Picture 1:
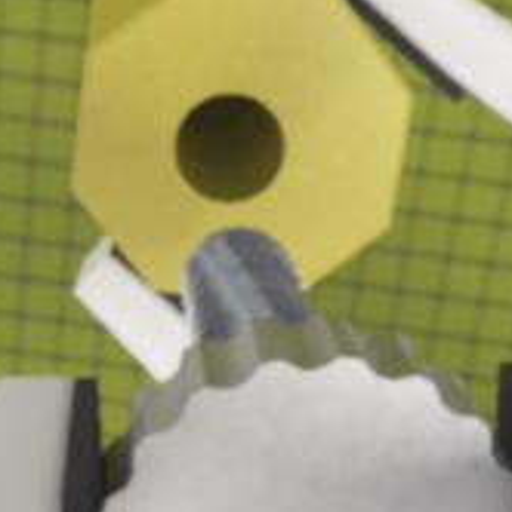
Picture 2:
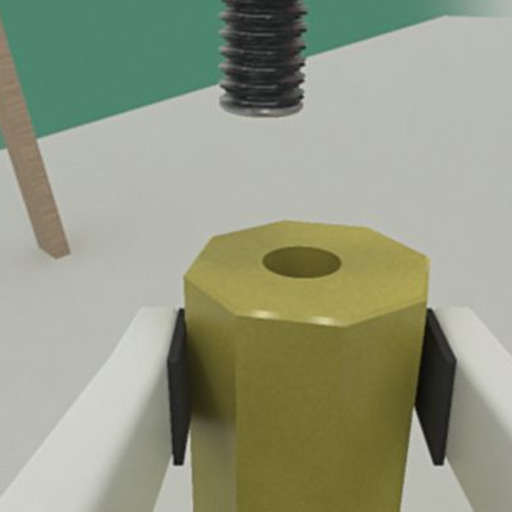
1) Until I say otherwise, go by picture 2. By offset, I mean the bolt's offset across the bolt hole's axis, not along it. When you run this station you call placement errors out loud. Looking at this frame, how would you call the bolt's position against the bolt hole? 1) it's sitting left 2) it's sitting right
1
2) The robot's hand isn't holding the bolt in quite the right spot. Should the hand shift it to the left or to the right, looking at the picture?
It should shift it to the right.
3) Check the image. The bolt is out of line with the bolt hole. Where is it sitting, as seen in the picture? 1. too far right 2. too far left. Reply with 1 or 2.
2
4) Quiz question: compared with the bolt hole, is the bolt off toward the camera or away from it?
Toward it
